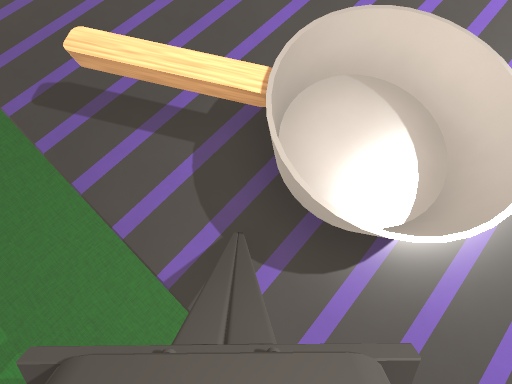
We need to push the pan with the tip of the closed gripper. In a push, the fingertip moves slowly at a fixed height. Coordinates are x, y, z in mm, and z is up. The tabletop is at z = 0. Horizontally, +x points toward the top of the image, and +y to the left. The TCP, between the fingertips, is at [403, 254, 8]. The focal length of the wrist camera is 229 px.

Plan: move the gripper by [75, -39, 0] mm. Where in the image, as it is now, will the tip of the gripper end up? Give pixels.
[288, 141]

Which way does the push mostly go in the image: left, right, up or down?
up

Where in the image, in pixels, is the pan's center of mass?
[360, 131]

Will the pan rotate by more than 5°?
Yes
